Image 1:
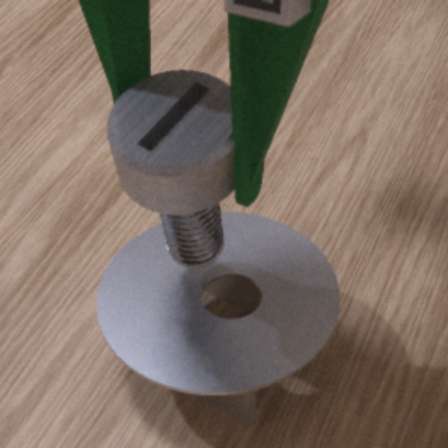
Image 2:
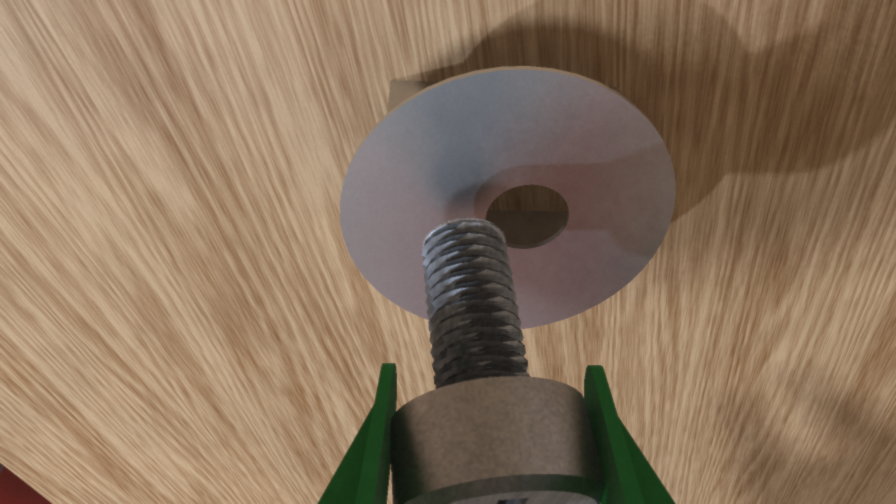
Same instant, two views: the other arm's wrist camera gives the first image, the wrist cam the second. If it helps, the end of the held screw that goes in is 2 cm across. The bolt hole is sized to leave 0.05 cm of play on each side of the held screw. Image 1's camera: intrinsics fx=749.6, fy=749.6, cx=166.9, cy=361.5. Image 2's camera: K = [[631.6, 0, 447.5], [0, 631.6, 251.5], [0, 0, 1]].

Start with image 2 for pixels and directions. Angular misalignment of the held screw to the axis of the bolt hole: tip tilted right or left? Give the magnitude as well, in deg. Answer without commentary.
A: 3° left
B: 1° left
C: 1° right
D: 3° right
A

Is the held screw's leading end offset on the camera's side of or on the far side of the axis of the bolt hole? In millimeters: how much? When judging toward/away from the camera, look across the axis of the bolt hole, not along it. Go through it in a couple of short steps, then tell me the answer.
Image 2: tip at x=463, y=242, bolt hole at x=527, y=218
Image 1: tip at x=195, y=245, bolt hole at x=231, y=295
Let g be the gap along the axis, d the offset away from image 2's camera, and s the offset to the right in image 2
s ≈ -16.1 mm
In image 2 it looks 2.9 mm out along the axis: 0.65 g + 0.76 d + 0.06 s = 2.9
In image 1 it looks 17.7 mm out along the axis: 0.67 g - 0.67 d - 0.32 s = 17.7
Solving: g = 12.8 mm, d = -5.9 mm
=> 5.9 mm to the camera's side

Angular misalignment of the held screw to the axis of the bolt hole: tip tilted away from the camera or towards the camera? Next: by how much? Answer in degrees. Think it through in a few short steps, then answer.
Tip at x=463, y=242
50 mm back along its center line: x=492, y=454
If it were straight, that would be at x=474, y=432
The difference has a component of 29.5 px away from the camera
At about 2.92 px/mm, that's 29.5 / 2.92 = 10.1 mm
Its back end leans asin(10.1 / 50) = 12° that way, so its tip points towards the camera
=> 12° towards
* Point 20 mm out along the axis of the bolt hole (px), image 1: x=230, y=254
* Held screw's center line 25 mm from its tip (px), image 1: x=188, y=200
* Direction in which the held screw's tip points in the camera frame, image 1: [0.13, 0.43, 0.89]
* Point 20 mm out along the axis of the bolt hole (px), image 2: x=537, y=273
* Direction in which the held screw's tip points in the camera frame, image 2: [-0.10, -0.80, 0.59]
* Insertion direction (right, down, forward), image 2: [-0.02, -0.68, 0.73]
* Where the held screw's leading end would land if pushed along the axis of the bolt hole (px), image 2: x=461, y=208
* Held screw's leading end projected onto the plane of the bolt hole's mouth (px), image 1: x=197, y=271

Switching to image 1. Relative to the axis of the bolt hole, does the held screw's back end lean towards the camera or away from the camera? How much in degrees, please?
12° towards

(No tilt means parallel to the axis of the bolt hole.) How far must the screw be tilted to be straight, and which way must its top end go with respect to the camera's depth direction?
12 degrees, top end away from the camera
